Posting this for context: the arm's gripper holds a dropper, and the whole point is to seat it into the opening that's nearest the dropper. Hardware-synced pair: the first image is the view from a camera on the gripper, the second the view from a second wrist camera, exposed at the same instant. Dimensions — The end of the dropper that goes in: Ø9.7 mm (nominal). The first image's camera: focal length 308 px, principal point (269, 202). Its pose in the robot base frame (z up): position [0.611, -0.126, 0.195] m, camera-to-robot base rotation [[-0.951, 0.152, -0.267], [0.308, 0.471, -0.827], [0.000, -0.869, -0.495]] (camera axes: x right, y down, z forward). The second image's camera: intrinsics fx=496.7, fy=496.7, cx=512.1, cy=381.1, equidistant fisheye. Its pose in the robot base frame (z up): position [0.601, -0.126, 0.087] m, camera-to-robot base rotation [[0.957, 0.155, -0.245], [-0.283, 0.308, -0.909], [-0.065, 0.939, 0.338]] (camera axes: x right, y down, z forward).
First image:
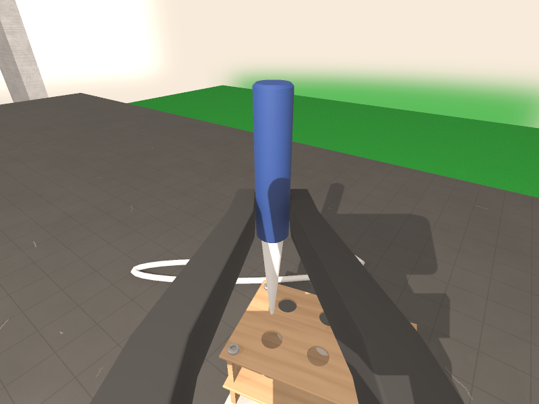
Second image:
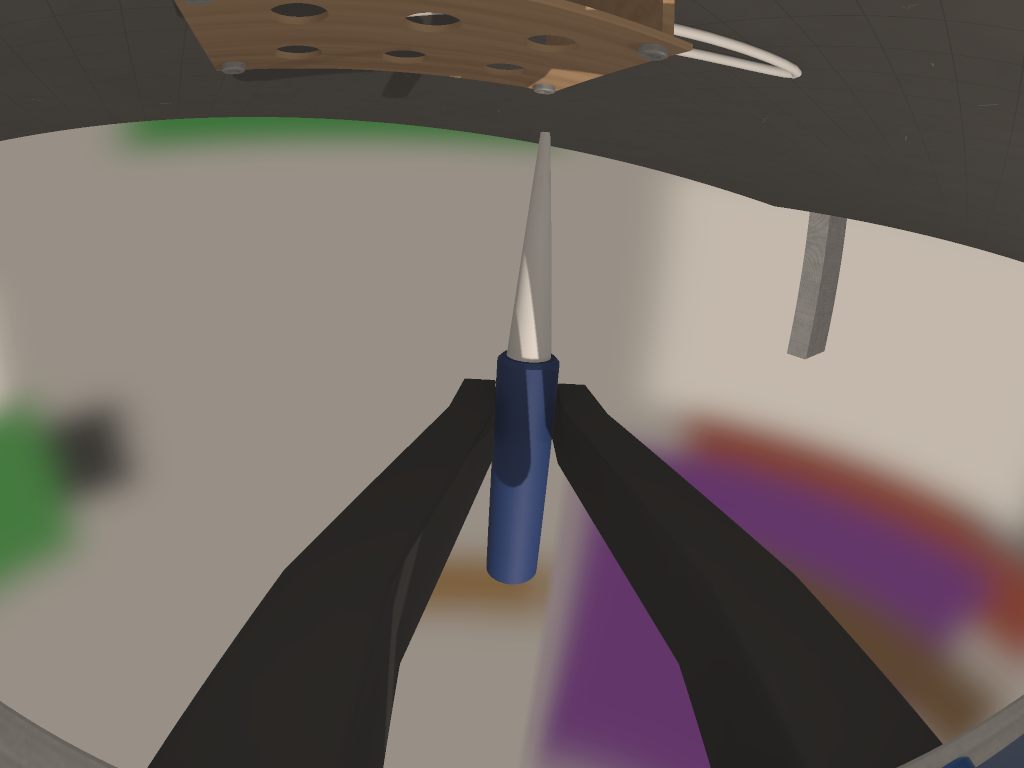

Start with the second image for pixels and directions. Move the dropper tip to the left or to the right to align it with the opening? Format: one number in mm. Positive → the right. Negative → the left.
0.1
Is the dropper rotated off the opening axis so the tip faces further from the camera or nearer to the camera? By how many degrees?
0°
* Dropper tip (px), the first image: (272, 312)
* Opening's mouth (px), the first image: (271, 339)
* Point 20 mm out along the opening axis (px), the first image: (272, 313)
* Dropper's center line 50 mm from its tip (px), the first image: (272, 230)
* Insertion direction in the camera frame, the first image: [0.00, 0.87, 0.49]
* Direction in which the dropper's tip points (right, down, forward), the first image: [0.00, 0.87, 0.50]
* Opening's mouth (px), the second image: (551, 44)
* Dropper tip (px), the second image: (545, 132)
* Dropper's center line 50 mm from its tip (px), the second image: (528, 366)
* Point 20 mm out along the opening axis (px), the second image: (545, 134)
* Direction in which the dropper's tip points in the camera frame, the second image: [0.06, -0.94, -0.34]
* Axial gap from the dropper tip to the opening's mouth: 19.5 mm
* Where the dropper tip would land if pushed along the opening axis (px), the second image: (551, 44)
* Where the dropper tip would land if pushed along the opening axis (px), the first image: (271, 338)
